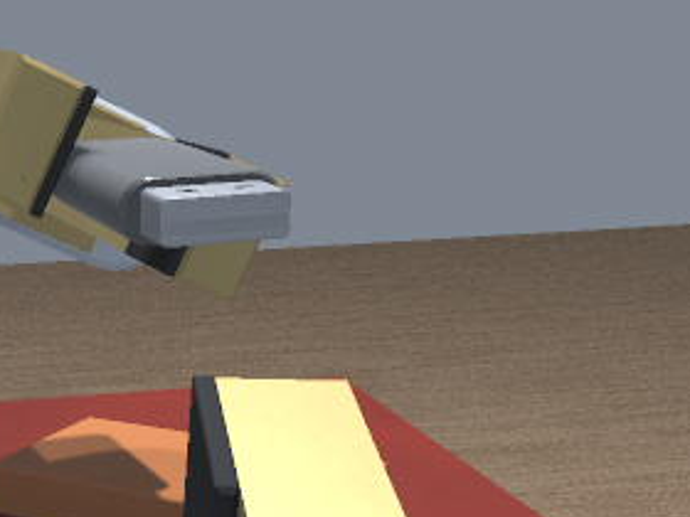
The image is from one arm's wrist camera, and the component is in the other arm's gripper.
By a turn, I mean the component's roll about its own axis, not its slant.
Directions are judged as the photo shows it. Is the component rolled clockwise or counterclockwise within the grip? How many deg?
Counterclockwise, 27°
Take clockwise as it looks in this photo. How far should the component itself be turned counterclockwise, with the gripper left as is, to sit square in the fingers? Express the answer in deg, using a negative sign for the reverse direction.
-27
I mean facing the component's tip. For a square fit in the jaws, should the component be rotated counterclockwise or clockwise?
Clockwise
